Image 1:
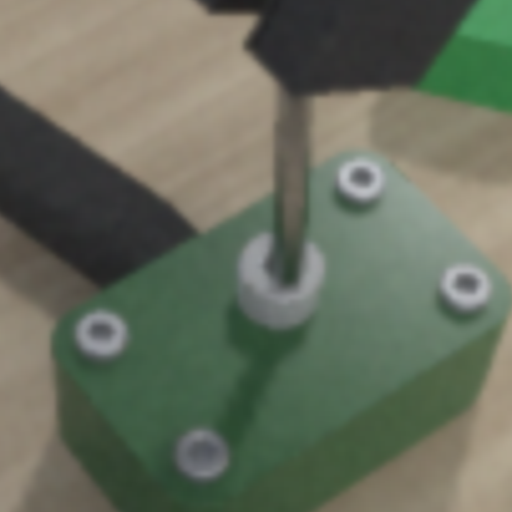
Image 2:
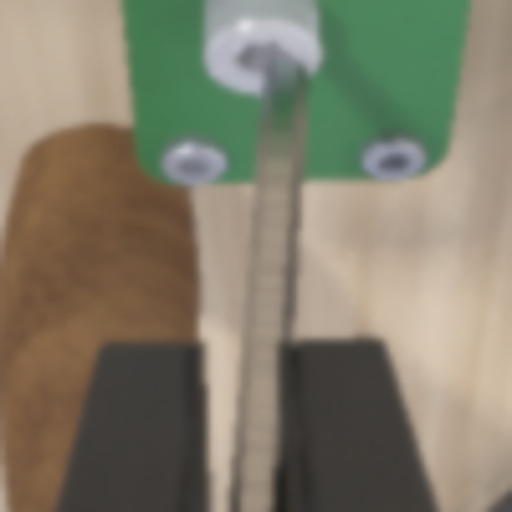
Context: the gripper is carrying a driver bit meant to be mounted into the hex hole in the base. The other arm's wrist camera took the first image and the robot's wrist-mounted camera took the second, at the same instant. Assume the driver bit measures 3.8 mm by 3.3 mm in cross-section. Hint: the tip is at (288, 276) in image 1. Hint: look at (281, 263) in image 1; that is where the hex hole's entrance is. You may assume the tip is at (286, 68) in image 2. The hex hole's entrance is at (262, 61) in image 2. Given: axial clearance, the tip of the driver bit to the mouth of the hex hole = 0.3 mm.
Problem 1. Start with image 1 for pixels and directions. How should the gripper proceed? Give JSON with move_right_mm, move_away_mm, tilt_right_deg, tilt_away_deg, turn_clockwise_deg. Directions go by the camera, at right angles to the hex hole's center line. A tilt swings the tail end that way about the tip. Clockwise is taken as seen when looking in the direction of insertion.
{"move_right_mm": -0.9, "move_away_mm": 1.9, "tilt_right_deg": 4, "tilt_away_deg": -4, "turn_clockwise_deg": 0}
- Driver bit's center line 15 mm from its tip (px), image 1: (291, 183)
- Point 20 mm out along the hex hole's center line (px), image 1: (297, 147)
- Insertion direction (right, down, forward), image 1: [0.00, 0.49, 0.87]
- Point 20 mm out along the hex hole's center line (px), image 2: (271, 271)
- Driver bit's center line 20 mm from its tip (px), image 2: (272, 278)
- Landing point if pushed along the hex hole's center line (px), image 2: (286, 65)
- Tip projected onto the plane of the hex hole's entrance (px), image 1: (288, 278)
